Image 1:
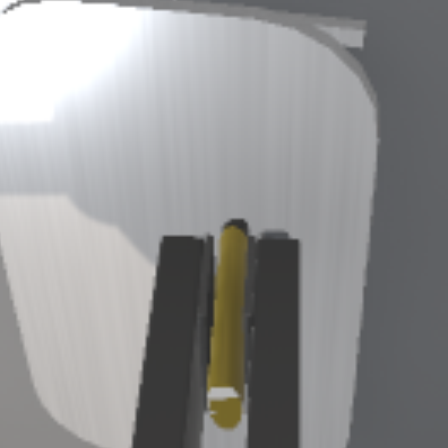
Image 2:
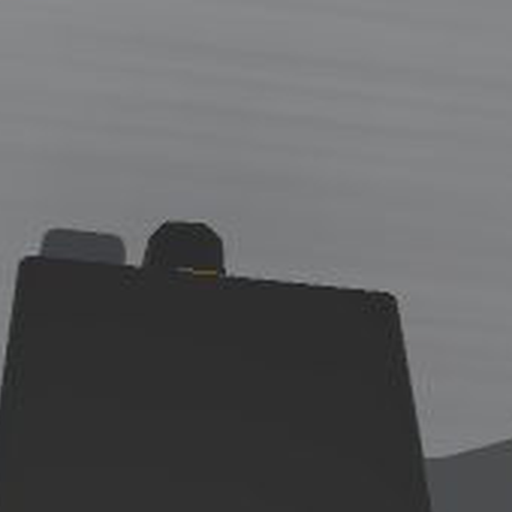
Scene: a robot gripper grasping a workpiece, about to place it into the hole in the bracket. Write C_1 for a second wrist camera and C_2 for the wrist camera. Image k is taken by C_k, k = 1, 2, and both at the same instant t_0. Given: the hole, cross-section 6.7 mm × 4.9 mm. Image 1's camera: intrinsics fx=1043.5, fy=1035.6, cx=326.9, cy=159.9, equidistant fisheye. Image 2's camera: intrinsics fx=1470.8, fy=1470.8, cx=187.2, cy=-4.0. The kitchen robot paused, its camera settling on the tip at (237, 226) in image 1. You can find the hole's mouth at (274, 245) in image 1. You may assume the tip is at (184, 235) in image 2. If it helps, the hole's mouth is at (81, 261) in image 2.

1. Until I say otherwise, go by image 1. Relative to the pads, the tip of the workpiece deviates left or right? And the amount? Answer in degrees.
0°
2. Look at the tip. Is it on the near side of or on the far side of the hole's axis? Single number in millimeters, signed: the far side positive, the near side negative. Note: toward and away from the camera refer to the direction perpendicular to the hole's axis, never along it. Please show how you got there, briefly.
Image 1: tip at (237, 226), hole at (274, 245)
Image 2: tip at (184, 235), hole at (81, 261)
Let g be the gap along the axis, d the offset away from image 1's camera, and s the offset to the right in image 1
s ≈ -6.7 mm
In image 1 it looks -1.4 mm out along the axis: 0.7 g + 0.71 d + 0.02 s = -1.4
In image 2 it looks 7.0 mm across the axis (right is positive): -0.97 d - 0.25 s = 7.0
Solving: g = 3.8 mm, d = -5.5 mm
So: -5.5
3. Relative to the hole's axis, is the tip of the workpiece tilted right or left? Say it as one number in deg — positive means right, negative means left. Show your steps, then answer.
Tip at (237, 226)
30 mm back along its center line: (227, 371)
If it were straight, that would be at (193, 368)
The difference has a component of 32.7 px right
At about 7.18 px/mm, that's 32.7 / 7.18 = 4.6 mm
Its tail end leans asin(4.6 / 30) = 9° that way, so its tip points left
So: -9
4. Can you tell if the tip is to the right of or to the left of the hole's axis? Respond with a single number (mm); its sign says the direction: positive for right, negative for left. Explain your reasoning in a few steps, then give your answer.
Tip at (237, 226), hole at (274, 245)
Gap along the axis ≈ 3.7 mm
Pushed straight in, it lands at (241, 211)
Its miss has a component of 40.8 px left
Scale that way ≈ 6.09 px/mm
Offset = 40.8 / 6.09 = 6.7 mm
So: -6.7
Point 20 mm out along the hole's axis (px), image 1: (251, 333)
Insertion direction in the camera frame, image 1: [0.14, -0.62, 0.77]
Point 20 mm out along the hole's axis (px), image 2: (68, 446)
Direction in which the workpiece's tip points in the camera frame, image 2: [0.00, -0.53, 0.85]
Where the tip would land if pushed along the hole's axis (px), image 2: (183, 207)
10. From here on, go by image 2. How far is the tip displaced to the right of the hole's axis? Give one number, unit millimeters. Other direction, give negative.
7.3
